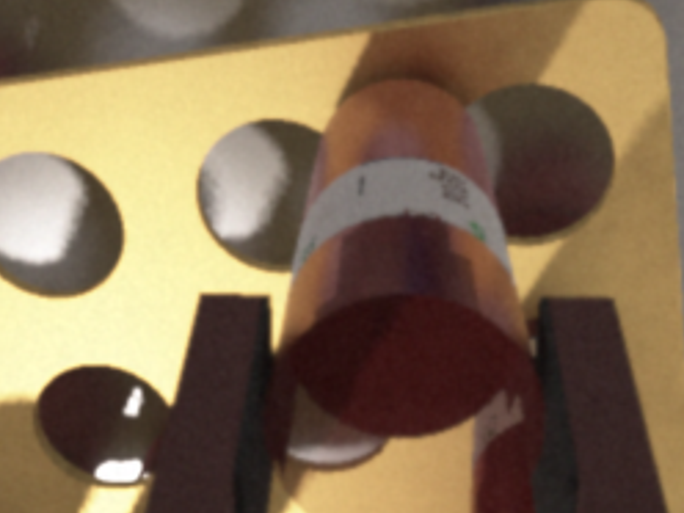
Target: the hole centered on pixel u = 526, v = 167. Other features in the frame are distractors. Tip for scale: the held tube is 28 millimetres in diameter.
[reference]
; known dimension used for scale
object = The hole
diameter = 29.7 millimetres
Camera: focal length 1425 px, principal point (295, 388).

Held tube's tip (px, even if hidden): (400, 161)
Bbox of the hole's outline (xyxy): [439, 83, 615, 246]
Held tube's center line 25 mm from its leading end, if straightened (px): (388, 221)
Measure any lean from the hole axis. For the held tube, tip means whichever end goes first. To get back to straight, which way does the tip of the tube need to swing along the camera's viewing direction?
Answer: Toward the camera
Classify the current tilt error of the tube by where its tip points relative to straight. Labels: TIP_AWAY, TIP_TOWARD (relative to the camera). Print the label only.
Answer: TIP_AWAY
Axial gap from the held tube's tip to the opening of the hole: 4 mm
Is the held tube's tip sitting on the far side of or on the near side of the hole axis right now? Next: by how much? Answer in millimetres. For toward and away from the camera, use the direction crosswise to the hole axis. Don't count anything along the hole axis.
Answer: 1 mm to the near side
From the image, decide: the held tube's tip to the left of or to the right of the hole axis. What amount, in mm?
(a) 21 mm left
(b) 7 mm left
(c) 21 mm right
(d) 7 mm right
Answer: a
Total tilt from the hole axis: 9°
